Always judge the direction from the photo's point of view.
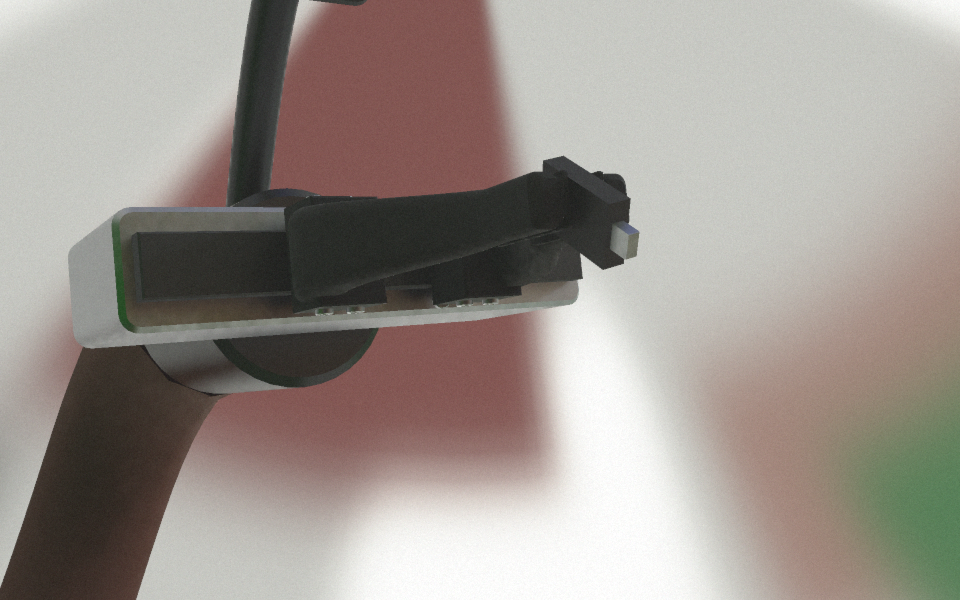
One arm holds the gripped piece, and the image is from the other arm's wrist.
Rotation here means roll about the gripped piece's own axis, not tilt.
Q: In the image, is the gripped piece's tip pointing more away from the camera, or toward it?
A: toward

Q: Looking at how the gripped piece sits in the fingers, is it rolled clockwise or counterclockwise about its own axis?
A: counterclockwise

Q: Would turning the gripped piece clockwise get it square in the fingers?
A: yes
